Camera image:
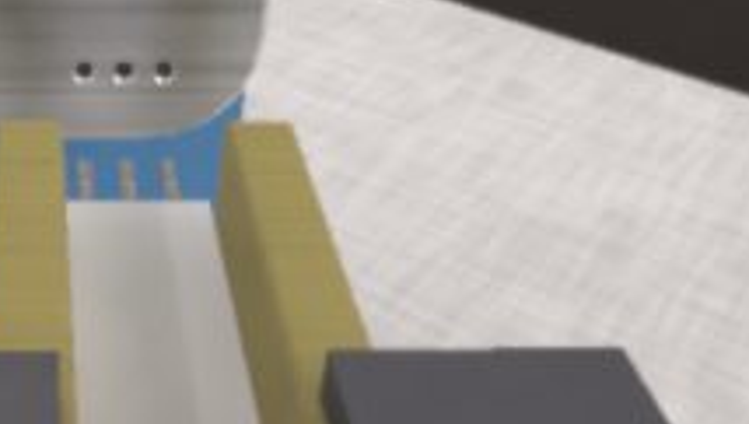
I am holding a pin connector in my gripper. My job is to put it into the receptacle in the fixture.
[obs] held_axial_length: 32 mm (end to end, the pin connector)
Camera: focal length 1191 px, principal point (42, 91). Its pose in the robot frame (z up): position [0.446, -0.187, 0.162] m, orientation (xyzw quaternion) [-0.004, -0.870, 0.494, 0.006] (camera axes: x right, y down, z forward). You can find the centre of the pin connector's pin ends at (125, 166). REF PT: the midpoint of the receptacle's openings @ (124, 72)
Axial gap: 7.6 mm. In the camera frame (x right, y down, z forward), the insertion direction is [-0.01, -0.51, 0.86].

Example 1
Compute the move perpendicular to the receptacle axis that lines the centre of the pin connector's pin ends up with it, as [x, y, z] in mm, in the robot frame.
[-0.3, 0.0, 4.7]
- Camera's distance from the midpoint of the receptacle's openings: 10.4 cm
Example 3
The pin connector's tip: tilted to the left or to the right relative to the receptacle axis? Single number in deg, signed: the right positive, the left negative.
0
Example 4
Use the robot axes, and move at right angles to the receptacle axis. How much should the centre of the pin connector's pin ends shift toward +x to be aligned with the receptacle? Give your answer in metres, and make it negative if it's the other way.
-0.0003
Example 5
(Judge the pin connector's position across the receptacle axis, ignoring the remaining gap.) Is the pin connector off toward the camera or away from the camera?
away from the camera
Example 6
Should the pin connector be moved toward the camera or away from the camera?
toward the camera
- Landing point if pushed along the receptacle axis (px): (119, 117)
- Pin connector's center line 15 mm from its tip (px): (140, 282)
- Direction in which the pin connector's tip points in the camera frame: [-0.01, -0.51, 0.86]
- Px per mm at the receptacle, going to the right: 11.5
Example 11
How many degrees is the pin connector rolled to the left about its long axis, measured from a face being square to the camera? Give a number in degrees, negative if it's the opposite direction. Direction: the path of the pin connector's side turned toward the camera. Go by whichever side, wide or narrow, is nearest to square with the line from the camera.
-8
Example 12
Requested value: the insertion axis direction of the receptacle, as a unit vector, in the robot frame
[0.00, -1.00, 0.00]
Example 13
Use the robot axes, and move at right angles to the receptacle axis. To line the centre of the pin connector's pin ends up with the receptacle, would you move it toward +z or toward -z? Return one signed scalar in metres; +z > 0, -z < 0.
0.0047
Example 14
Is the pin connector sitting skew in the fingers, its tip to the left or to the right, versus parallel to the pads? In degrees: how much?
0 degrees
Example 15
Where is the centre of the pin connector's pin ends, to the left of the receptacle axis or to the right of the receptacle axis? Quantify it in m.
Left, 0.0010 m
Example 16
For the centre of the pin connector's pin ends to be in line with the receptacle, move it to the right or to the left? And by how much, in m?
Right, 0.0010 m
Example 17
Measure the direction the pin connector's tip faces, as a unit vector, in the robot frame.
[0.00, -1.00, 0.00]
